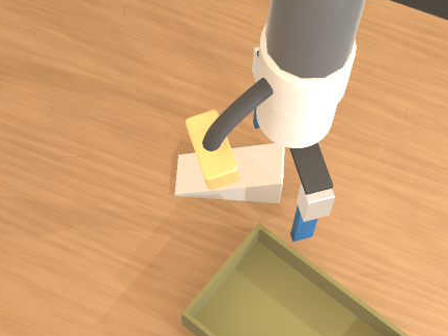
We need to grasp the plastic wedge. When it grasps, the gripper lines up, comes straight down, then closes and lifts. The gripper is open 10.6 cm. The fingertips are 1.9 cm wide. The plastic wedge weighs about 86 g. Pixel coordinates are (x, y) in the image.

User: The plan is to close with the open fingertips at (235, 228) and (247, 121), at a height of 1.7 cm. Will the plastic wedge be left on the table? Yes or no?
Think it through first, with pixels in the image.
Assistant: Way in: clear.
The fingers overlap it by 1.8 cm from their tips.
Width at the pads: 4.0 cm
Once gripped, the pads press on it head-on.
Weight: about 86 g
Center of mass: (244, 173), 0.2 cm horizontally from the middle of where it's gripped
The pads can hold that.
Answer: No
